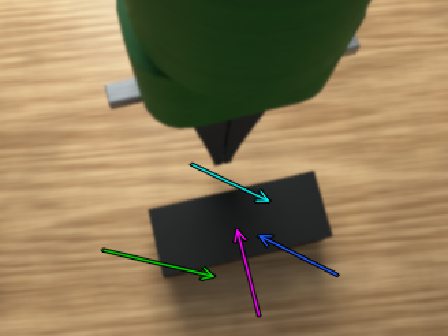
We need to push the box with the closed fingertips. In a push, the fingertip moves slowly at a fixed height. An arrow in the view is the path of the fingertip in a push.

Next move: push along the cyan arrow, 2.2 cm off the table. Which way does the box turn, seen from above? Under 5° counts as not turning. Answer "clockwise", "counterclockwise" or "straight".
clockwise
